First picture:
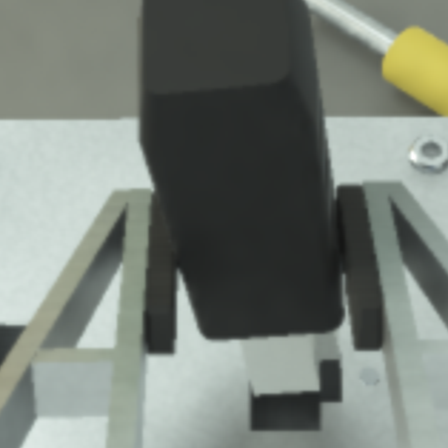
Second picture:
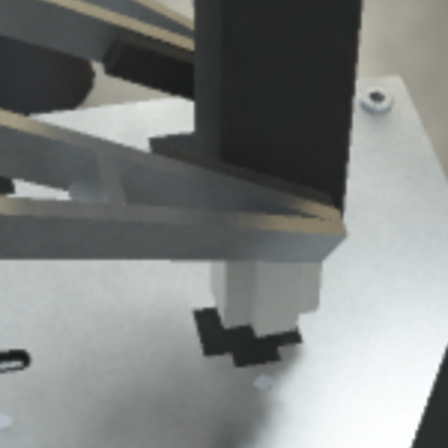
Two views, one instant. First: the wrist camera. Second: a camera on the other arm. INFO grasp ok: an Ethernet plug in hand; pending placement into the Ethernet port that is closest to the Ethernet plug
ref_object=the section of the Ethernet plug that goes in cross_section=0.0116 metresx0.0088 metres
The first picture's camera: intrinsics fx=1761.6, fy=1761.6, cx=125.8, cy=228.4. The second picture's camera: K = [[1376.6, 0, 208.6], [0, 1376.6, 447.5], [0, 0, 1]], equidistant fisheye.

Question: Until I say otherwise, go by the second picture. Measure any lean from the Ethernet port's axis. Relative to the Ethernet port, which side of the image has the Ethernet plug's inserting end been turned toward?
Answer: Right

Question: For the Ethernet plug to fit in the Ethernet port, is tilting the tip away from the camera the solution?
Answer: Yes

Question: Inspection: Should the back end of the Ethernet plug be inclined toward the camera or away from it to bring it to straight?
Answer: The back end should be inclined 5° toward the camera.

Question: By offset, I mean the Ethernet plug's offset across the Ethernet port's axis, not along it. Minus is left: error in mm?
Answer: 1.6 mm

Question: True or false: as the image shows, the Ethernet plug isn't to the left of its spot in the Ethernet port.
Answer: True

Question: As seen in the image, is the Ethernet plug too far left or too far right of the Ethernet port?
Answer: Too far right

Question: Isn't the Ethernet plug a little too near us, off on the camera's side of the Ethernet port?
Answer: No
